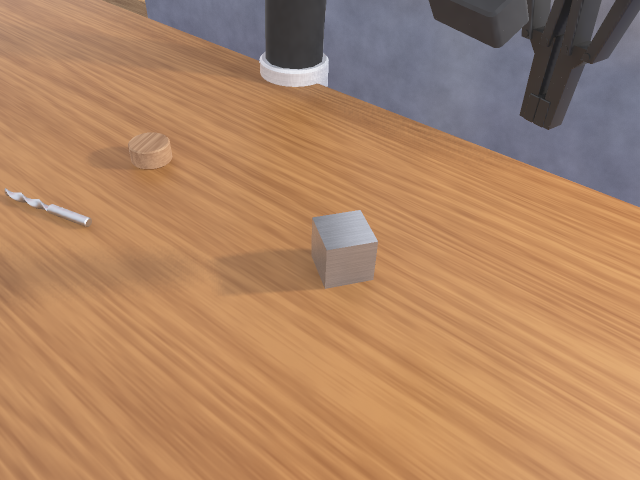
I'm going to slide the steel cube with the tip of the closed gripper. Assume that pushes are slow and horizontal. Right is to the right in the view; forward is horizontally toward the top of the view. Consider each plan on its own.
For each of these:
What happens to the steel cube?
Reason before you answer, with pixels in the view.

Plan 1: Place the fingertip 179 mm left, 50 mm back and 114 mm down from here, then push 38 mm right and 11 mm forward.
Center of mass: (342, 248)
Path: (280, 282) to (330, 273)
Looking along the push, its line passes 16 mm right of the center of mass.
Pushing on the right turns it counterclockwise.
Answer: It slides, and turns counterclockwise by about 20° (seen from above).

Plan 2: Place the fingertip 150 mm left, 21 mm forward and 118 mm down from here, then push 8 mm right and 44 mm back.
Center of mass: (342, 248)
Path: (318, 227) to (328, 262)
Looking along the push, its line passes 11 mm right of the center of mass.
Pushing on the right turns it counterclockwise.
Answer: It slides, and turns counterclockwise by about 30° (seen from above).
